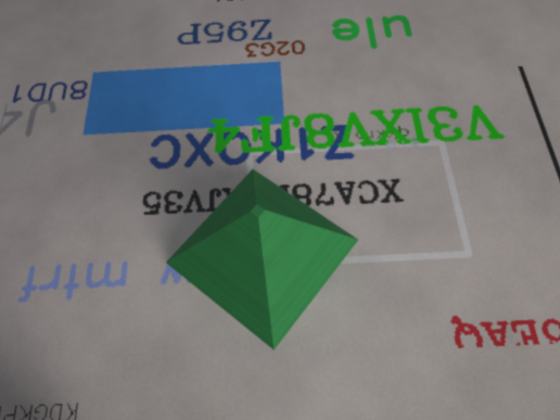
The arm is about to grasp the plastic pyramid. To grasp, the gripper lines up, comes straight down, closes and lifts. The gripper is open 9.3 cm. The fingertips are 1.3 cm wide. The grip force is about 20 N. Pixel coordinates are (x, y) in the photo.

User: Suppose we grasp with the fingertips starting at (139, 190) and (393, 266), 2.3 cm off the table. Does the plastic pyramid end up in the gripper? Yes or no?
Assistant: No
